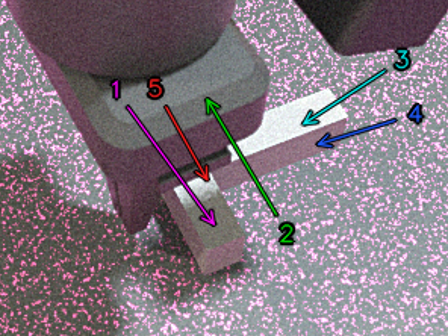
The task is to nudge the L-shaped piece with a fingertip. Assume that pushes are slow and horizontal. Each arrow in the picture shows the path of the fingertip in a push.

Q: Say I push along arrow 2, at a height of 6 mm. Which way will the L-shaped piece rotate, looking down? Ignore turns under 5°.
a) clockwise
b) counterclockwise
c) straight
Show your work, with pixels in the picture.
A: The push goes from (276, 214) to (207, 99).
In the picture, it goes mostly up.
The center of mass is at (238, 169). Projected to the push's height, it's at (237, 174).
The push's line passes right of the center of mass.
Pushing up, right of the center of mass, turns it counterclockwise.
Answer: b
